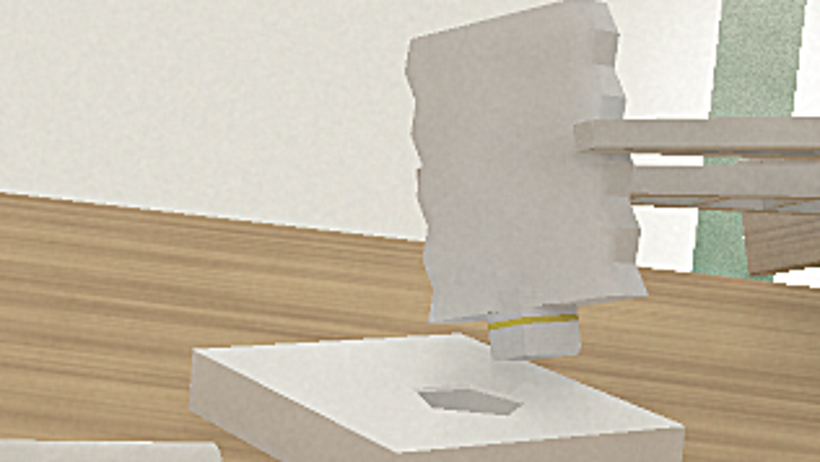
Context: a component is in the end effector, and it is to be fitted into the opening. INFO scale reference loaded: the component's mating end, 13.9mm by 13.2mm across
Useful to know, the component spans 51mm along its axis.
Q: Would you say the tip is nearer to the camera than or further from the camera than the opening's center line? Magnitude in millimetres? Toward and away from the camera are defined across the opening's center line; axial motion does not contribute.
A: 12 mm further
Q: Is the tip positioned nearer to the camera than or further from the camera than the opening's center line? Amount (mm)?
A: 12 mm further
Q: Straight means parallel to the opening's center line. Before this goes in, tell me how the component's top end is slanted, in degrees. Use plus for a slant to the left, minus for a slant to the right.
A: +12°
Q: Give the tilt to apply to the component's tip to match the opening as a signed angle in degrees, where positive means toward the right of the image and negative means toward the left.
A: -12°
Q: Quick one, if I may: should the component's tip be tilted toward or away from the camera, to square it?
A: Away
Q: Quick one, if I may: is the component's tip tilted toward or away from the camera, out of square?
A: Toward
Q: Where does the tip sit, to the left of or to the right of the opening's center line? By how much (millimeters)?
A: 10 mm right
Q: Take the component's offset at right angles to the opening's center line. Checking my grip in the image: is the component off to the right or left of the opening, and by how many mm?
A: Right, 10 mm
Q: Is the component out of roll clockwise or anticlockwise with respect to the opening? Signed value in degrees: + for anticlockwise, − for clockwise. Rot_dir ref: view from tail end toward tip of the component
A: 17
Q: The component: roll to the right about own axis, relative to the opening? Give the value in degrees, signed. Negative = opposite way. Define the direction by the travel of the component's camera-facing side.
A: 17
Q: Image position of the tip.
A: (540, 356)
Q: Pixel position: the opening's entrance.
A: (469, 399)
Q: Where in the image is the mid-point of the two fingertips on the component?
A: (500, 158)
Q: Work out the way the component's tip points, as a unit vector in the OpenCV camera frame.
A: [0.08, 0.98, -0.16]
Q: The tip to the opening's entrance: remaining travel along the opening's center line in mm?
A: 5 mm
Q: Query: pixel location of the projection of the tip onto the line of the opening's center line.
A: (473, 368)
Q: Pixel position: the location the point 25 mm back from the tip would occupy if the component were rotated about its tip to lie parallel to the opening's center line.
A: (558, 191)
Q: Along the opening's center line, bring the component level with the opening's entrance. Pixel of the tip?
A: (537, 386)
